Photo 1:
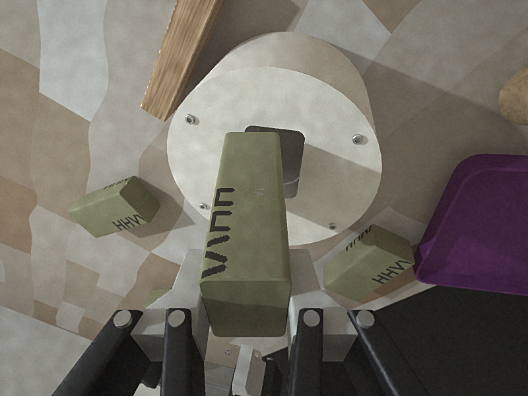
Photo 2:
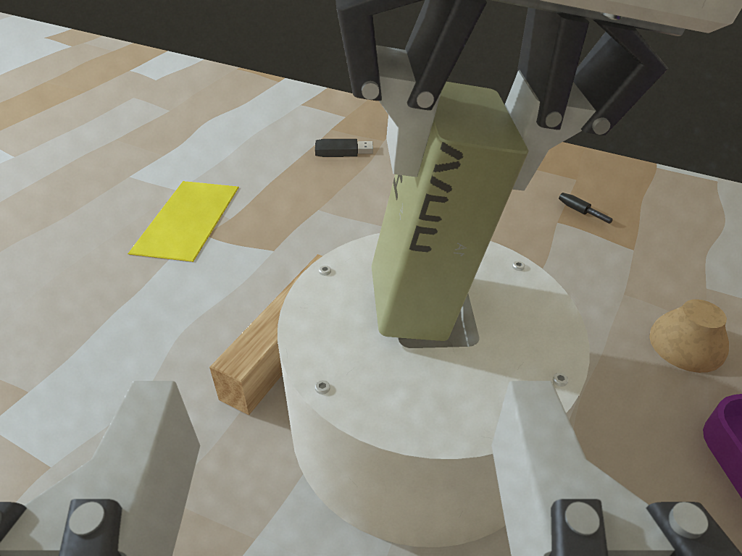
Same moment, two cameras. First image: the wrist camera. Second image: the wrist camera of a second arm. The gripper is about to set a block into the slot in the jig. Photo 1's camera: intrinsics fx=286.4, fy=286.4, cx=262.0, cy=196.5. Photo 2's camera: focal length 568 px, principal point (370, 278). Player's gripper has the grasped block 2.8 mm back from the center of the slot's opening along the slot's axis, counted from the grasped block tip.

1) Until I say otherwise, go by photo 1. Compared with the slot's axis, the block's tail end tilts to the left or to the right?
right
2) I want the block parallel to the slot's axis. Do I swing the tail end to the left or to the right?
left
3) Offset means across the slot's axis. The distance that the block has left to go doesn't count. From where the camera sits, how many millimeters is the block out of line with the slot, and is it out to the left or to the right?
9.9 mm, to the left
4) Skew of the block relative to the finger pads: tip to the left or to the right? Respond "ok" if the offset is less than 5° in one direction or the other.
ok
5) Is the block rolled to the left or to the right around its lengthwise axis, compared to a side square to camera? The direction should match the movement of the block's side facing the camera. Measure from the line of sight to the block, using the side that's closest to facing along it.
left
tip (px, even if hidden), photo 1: (253, 165)
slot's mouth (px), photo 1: (272, 165)
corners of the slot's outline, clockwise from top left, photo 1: (244, 124), (306, 131), (296, 199), (245, 192)
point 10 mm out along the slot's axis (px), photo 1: (269, 176)
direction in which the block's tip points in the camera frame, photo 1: [0.00, -0.68, 0.73]
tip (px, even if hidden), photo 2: (408, 300)
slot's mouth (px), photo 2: (432, 305)
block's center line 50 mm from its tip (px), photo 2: (442, 196)
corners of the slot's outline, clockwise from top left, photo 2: (390, 269), (461, 267), (481, 346), (399, 348)
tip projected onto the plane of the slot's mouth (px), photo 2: (407, 305)
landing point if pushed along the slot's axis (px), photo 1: (254, 162)
